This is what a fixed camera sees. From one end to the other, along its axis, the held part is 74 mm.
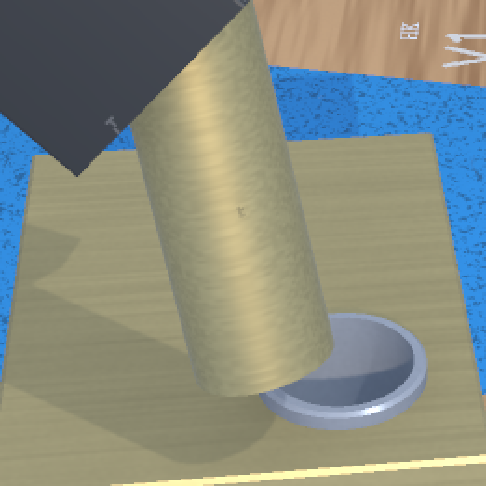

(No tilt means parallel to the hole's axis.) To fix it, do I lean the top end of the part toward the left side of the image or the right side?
Right side
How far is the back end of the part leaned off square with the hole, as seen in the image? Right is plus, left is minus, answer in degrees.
-11°
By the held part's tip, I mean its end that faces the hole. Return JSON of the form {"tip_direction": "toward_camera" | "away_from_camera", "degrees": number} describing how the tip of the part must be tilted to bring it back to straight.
{"tip_direction": "away_from_camera", "degrees": 10}
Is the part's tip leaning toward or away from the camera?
It's leaning toward the camera.
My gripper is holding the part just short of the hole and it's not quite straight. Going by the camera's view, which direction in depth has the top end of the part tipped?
Away from the camera
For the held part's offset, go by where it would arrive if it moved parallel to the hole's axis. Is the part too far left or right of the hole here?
left
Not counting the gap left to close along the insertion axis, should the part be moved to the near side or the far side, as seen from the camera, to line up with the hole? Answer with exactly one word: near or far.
far
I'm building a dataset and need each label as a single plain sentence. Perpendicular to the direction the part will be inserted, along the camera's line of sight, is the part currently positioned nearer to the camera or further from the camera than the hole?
It is positioned nearer to the camera.
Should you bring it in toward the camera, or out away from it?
Out away from it
